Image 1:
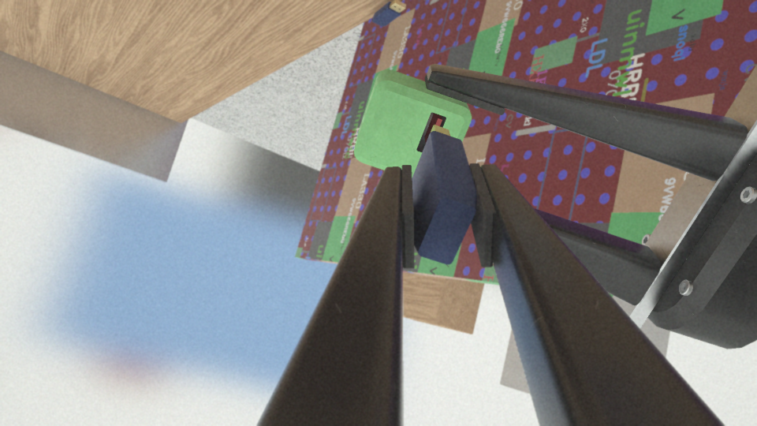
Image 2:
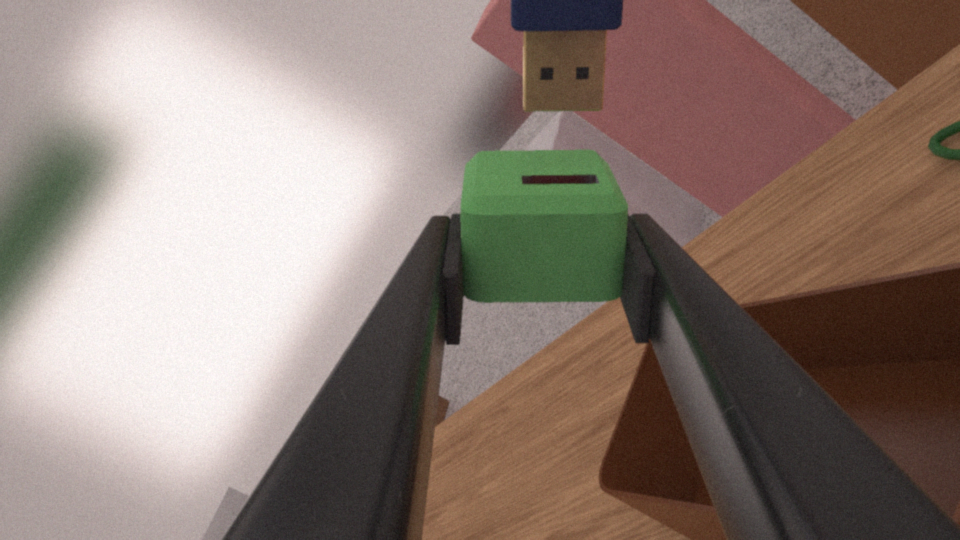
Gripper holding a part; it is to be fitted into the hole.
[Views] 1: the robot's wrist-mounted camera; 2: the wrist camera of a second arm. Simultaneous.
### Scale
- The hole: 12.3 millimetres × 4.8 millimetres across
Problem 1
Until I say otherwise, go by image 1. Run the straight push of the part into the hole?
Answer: Yes. It's lined up and straight, so slide it straight in.
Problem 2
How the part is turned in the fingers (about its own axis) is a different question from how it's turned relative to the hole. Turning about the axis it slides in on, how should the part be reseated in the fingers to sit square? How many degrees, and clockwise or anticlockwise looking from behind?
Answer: 21 degrees anticlockwise
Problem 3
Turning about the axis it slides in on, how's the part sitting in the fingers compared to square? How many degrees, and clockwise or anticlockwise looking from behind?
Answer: 21 degrees clockwise
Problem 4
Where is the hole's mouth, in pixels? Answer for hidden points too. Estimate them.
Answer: (431, 134)
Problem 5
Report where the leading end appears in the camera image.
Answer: (433, 147)
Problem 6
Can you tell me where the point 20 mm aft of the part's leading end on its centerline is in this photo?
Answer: (437, 174)
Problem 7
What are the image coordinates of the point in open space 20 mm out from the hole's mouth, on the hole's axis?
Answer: (435, 158)
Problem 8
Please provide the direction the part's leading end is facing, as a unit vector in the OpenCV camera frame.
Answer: [0.03, -0.42, 0.91]
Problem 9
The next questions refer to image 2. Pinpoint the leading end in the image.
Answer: (562, 108)
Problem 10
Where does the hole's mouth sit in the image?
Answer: (559, 179)
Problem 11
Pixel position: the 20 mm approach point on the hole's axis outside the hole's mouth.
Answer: (563, 51)
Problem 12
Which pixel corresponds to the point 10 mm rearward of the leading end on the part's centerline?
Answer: (564, 41)
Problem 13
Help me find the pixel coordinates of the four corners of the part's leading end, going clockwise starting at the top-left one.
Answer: (522, 105), (599, 104), (603, 111), (523, 112)
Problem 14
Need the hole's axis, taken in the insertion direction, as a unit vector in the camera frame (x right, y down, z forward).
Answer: [0.02, 0.91, 0.41]
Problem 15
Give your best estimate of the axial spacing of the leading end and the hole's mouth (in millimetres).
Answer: 11.5
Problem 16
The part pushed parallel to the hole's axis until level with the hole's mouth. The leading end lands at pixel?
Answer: (560, 179)
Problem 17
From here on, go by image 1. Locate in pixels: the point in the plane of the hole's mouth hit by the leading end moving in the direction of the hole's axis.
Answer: (431, 134)
